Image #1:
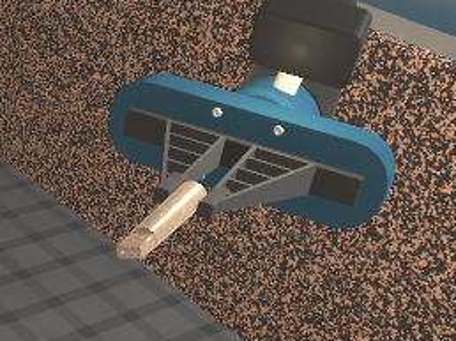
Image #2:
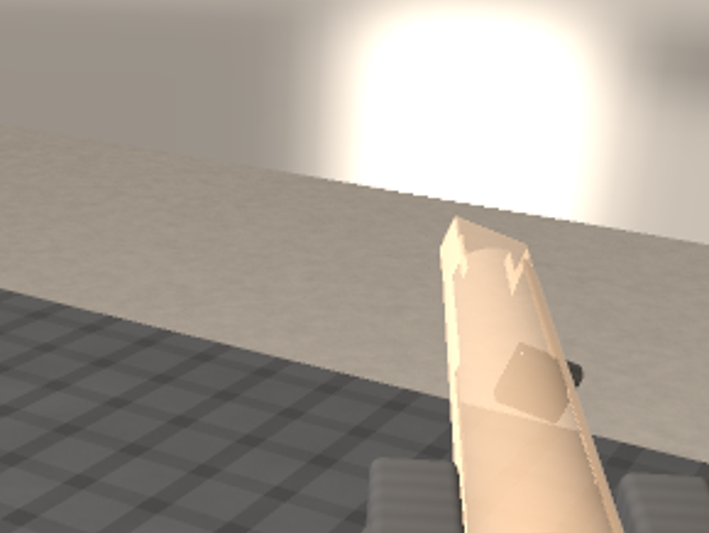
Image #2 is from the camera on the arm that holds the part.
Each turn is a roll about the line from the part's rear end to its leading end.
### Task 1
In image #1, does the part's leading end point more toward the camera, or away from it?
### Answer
Toward
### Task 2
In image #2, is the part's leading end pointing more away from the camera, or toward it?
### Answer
Away
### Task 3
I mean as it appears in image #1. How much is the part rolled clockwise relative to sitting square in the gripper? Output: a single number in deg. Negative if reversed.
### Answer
-19
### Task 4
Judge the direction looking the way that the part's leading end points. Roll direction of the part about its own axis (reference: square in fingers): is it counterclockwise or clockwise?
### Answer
Clockwise
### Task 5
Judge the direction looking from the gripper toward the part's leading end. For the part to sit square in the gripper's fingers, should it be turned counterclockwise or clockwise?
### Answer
Counterclockwise
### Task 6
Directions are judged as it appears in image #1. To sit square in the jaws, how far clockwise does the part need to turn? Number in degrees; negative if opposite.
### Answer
19
